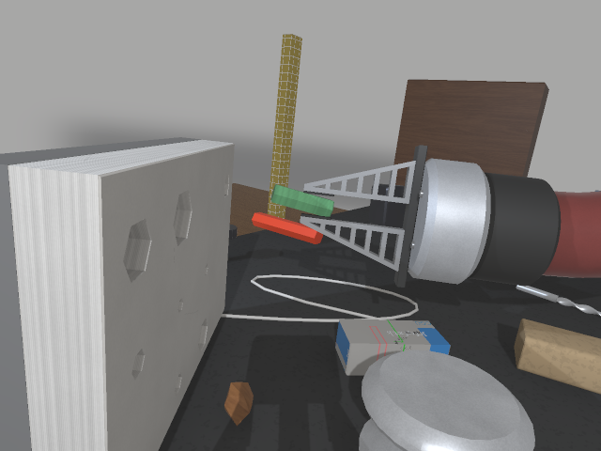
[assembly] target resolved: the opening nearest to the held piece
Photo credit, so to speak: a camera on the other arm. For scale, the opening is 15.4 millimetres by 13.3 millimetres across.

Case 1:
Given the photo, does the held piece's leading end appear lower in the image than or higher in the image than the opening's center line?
Lower
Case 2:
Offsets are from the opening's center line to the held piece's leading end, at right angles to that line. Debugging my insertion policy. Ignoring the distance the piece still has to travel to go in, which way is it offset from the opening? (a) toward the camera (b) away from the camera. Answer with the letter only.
b
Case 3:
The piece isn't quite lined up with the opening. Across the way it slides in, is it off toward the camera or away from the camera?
away
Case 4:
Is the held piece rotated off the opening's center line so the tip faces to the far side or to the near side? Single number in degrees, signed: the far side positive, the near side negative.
-10.8
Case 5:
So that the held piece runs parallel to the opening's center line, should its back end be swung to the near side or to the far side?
Near side
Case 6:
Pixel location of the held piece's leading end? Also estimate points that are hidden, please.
(273, 192)
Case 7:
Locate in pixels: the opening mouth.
(226, 185)
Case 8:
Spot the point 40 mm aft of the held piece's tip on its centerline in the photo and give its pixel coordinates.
(326, 208)
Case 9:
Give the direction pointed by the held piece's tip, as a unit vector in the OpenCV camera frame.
[-0.95, -0.26, -0.20]
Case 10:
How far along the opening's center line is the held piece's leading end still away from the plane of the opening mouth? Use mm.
30.1 mm
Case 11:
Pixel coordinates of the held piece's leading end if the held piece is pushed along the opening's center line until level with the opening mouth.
(230, 188)
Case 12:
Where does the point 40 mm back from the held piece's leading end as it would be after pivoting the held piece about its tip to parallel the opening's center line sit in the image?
(329, 199)
